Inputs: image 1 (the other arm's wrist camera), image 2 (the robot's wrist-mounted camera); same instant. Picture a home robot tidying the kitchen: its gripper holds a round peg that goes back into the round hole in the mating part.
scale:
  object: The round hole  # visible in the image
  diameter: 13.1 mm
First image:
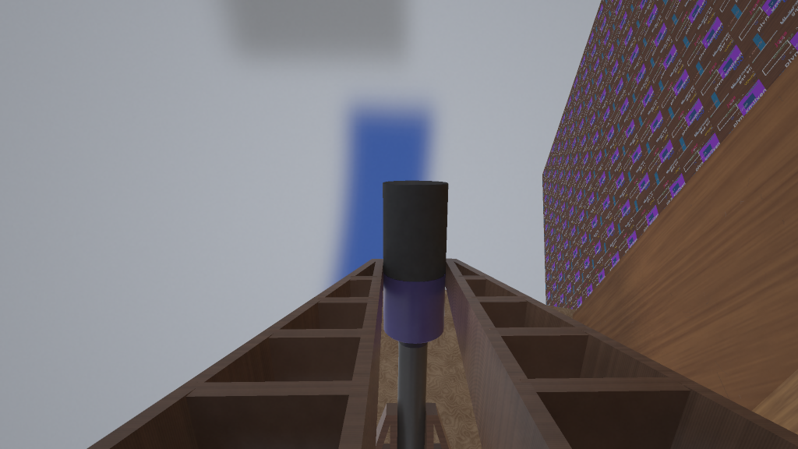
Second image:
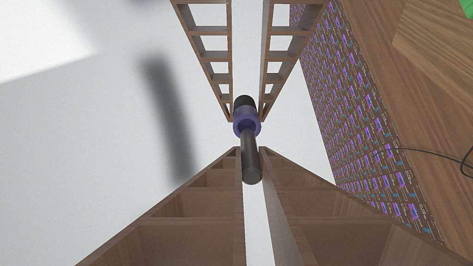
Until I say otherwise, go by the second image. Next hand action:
Tilt the round peg's rear end 3.4° away from the viewer, pivoting on its tip. Move the round peg 2.9 mm toward the viewer. Then push it straight in.

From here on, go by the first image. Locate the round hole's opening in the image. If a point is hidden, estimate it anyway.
[413, 328]

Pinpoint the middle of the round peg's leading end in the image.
[413, 337]

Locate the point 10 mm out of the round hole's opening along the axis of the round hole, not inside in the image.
[413, 354]

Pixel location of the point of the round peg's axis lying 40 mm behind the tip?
[410, 441]

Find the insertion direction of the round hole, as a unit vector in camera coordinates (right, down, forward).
[0.00, -0.98, -0.19]

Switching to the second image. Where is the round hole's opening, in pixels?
[247, 127]

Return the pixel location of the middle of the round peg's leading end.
[247, 134]

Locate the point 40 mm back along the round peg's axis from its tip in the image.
[250, 167]

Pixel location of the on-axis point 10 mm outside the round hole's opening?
[247, 134]

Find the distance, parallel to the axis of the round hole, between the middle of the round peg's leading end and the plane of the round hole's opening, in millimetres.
5.1 mm

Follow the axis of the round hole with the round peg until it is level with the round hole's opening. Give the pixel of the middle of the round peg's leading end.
[247, 131]

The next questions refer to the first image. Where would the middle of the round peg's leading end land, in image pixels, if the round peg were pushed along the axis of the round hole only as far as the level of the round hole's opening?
[413, 323]
